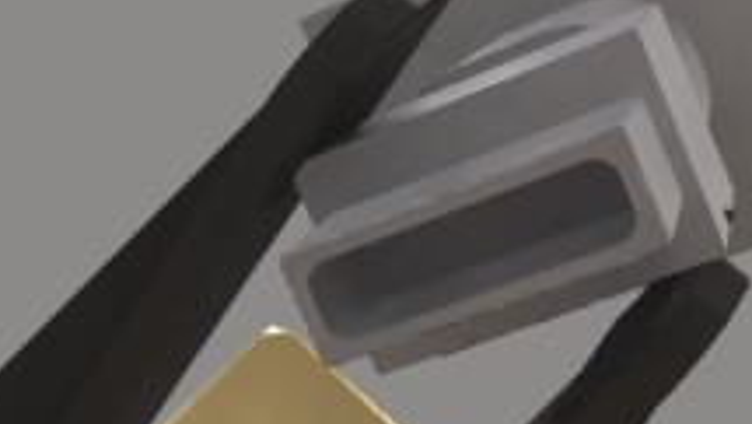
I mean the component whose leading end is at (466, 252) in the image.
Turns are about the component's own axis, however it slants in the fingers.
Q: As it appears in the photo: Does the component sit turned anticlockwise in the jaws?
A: No
